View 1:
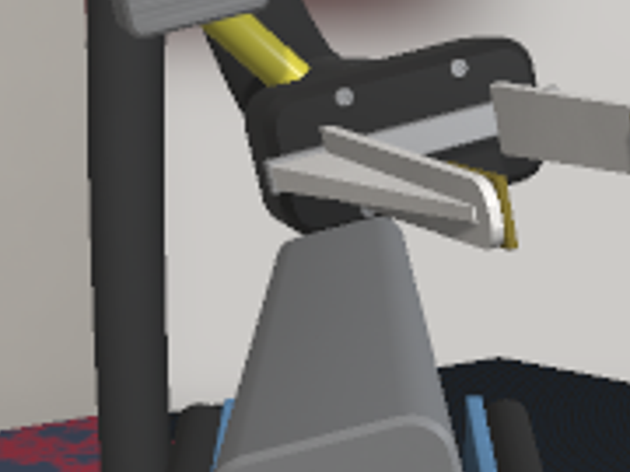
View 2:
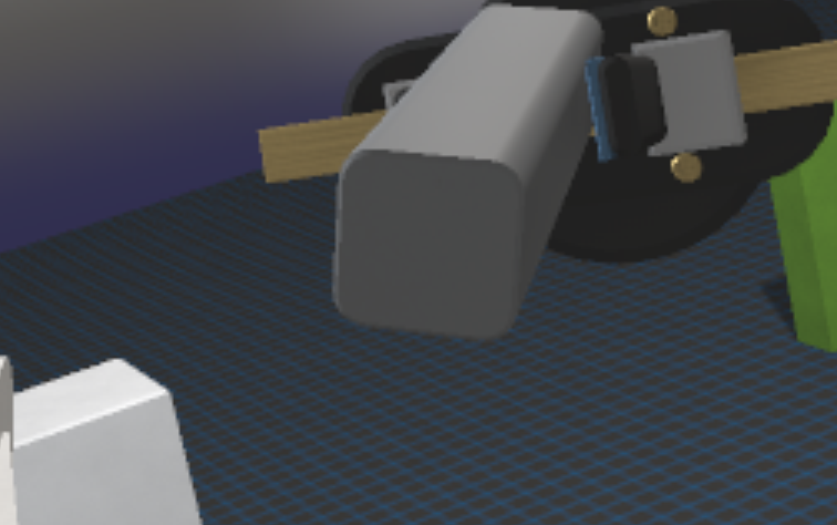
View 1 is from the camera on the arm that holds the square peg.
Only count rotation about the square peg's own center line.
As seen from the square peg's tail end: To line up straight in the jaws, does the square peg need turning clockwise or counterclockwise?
Clockwise
